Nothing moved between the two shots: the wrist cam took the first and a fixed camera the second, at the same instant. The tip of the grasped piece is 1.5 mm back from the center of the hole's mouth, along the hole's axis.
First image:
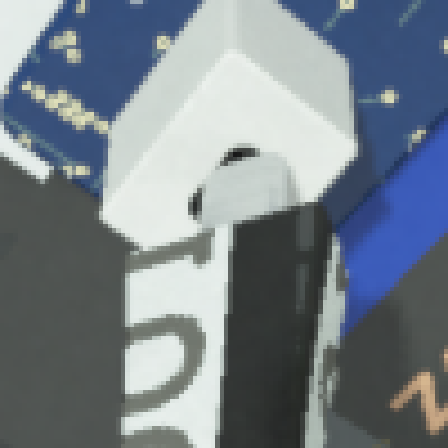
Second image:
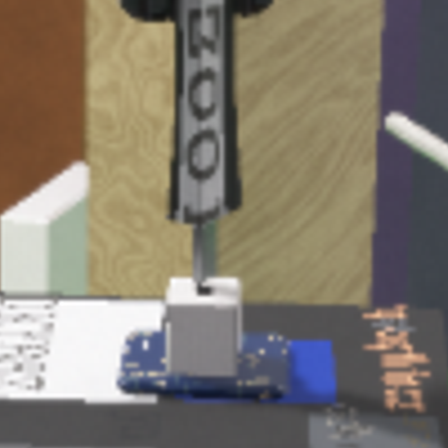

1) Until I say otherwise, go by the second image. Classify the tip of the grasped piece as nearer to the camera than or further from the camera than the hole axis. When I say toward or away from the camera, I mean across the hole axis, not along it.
Further
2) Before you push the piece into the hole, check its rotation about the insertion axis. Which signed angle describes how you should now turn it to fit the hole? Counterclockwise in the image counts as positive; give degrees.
+32°
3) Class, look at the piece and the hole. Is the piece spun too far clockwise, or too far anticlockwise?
clockwise
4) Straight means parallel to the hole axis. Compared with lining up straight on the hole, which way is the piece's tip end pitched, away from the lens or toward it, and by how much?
Away from the lens, 4°
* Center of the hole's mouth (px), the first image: [226, 186]
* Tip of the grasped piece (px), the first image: [246, 172]
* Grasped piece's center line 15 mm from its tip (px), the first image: [235, 290]
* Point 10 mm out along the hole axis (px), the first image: [225, 257]
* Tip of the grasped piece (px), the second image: [204, 278]
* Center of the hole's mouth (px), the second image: [204, 290]
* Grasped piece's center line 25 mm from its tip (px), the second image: [205, 148]
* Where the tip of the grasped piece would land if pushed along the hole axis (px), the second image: [204, 286]
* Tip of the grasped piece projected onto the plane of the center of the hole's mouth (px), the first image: [246, 162]
